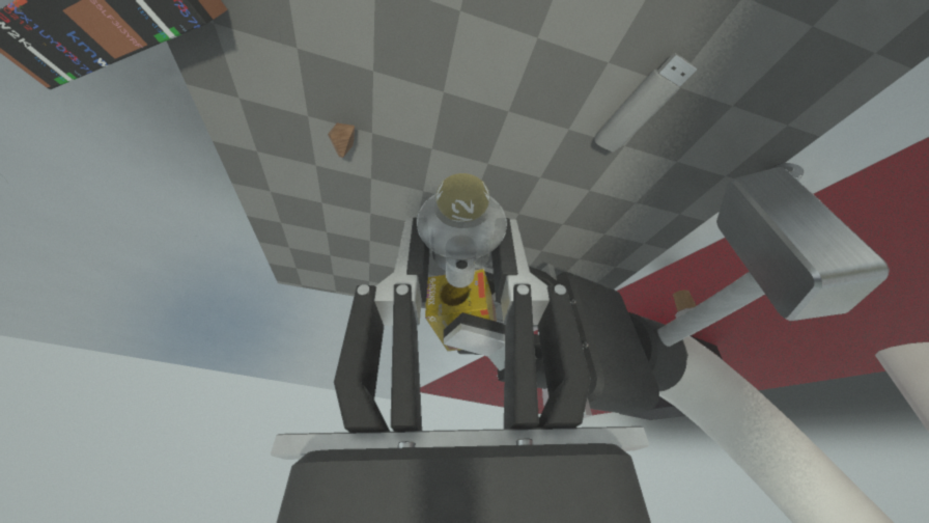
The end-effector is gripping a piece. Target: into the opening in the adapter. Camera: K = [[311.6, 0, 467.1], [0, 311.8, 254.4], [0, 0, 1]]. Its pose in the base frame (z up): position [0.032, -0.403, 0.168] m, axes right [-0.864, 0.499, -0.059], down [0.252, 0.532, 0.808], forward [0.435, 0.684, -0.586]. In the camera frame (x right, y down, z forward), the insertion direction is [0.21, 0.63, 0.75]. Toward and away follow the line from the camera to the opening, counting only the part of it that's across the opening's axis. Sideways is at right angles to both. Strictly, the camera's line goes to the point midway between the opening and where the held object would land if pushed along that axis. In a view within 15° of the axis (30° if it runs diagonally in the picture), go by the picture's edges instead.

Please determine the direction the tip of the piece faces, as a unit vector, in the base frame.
[0.53, 0.85, 0.05]
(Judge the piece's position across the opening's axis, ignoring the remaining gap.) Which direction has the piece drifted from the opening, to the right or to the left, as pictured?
It has drifted to the right.
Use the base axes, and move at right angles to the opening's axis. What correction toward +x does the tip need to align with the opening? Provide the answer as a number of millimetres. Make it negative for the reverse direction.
6
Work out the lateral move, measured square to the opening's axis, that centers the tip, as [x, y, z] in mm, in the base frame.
[6.0, -2.0, 2.0]
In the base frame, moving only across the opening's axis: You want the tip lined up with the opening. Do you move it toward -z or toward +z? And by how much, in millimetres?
+z, 2 mm
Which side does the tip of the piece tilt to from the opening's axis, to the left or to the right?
left
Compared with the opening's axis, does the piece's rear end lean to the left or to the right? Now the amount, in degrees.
right, 13°
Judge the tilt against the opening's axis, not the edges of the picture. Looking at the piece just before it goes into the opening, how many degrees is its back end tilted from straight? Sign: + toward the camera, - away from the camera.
+6°
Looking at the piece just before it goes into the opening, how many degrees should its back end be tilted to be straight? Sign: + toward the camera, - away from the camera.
-6°
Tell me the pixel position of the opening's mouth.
x=454, y=292
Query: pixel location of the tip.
x=460, y=276
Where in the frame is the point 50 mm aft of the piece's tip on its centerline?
x=462, y=213
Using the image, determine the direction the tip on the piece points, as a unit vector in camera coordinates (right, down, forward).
[-0.04, 0.62, 0.78]
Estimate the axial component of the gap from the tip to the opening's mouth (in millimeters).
13 mm
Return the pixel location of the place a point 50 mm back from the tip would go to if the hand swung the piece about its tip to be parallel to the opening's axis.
x=434, y=213
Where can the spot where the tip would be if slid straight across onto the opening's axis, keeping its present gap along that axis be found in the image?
x=449, y=279
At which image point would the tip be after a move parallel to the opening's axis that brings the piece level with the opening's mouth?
x=465, y=288
